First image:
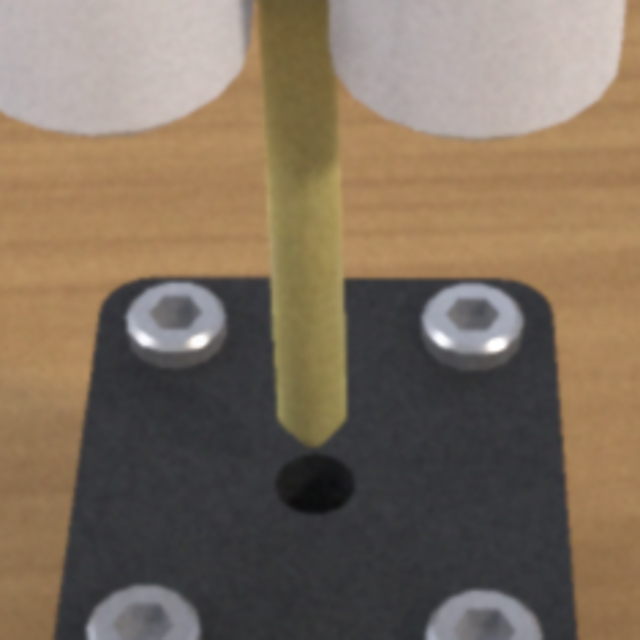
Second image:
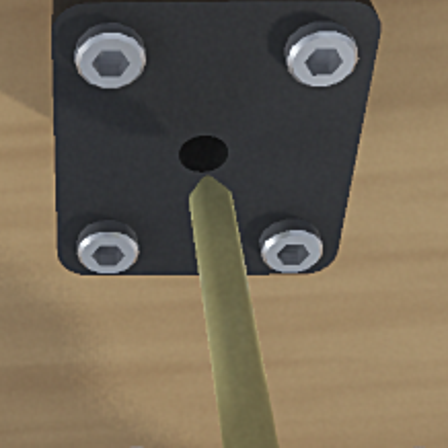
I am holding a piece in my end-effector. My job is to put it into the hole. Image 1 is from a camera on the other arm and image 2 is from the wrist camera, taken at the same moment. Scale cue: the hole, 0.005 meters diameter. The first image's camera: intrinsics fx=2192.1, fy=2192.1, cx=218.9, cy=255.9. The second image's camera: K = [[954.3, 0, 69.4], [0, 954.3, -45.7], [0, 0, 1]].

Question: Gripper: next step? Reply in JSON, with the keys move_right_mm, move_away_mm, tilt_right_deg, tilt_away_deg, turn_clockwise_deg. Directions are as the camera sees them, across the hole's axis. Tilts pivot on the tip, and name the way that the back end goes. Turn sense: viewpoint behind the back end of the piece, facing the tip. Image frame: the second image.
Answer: {"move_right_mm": 0.0, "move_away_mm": 0.2, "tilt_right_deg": 0, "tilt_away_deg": 0, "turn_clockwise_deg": 0}
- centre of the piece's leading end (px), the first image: [312, 439]
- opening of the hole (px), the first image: [315, 483]
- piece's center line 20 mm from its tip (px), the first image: [303, 193]
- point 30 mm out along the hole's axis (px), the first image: [303, 111]
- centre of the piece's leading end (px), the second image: [207, 180]
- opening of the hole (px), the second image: [203, 154]
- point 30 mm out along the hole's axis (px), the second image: [250, 435]
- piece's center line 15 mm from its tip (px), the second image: [228, 308]
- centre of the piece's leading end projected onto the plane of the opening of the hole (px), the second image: [202, 152]
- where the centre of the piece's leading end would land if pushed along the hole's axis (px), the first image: [314, 481]
